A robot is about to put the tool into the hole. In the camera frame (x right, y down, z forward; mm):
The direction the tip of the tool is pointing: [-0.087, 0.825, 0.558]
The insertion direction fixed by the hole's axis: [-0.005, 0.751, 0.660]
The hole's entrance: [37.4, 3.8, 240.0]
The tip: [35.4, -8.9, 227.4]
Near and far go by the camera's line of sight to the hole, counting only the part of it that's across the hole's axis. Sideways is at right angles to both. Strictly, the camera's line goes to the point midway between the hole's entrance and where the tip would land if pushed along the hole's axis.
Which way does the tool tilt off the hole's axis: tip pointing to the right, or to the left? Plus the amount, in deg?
left, 3.1 degrees
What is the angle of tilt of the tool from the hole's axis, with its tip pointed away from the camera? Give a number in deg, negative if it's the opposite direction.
-8.1
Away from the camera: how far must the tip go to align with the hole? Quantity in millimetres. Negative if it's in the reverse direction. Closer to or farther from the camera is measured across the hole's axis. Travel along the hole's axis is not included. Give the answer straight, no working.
1.5
